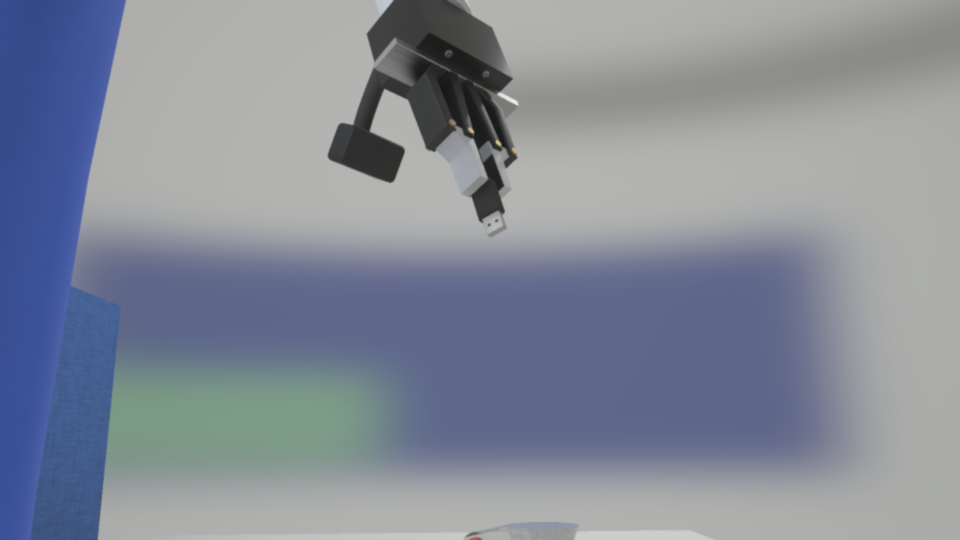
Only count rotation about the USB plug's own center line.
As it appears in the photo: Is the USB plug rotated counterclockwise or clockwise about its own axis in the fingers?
Clockwise
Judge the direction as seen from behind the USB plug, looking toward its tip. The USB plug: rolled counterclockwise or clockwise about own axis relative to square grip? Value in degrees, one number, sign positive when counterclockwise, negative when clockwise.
17
